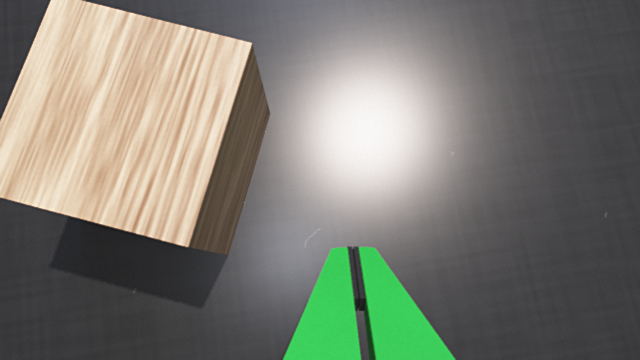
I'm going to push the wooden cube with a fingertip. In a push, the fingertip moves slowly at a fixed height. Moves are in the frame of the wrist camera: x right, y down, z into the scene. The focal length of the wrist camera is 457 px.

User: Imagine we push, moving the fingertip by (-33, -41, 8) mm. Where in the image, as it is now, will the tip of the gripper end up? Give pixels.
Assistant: (222, 88)

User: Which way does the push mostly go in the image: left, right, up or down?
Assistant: up

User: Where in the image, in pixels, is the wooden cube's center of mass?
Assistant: (153, 143)

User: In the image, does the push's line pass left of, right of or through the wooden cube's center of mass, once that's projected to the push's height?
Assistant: Right of it

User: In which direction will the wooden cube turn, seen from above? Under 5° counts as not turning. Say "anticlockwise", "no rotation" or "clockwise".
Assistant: anticlockwise

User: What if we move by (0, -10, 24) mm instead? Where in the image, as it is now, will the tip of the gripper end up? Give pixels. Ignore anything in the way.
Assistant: (346, 204)

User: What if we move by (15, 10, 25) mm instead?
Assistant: (398, 273)

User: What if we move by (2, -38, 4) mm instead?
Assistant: (357, 98)

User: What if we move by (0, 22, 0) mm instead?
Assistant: (352, 343)

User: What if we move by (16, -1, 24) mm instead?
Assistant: (400, 235)

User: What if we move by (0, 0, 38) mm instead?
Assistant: (342, 234)
